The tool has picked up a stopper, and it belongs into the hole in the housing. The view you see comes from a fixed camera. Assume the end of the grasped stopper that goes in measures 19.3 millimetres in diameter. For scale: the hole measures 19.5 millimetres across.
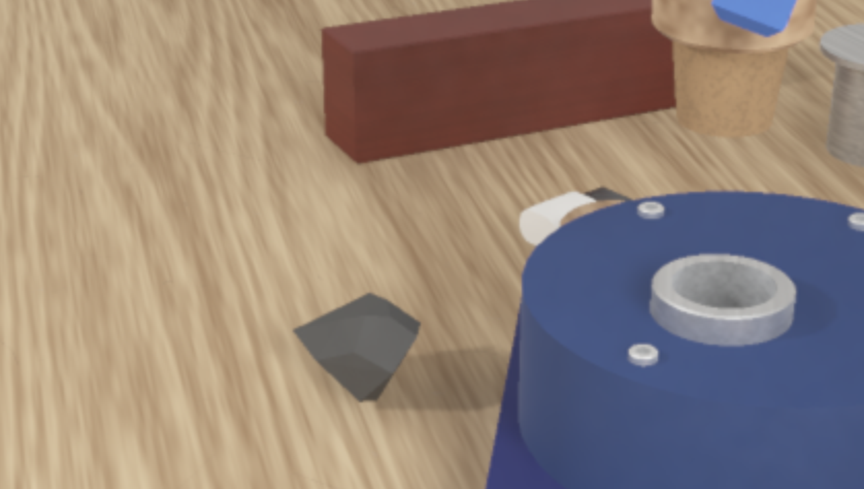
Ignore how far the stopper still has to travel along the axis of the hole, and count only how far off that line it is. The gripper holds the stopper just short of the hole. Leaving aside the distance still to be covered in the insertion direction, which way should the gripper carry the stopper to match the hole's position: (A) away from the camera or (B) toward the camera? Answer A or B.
A

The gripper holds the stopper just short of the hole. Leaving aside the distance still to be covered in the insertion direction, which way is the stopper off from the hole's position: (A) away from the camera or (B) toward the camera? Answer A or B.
B

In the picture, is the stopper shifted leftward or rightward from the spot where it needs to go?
It's shifted leftward.

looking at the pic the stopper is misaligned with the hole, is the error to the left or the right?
to the left
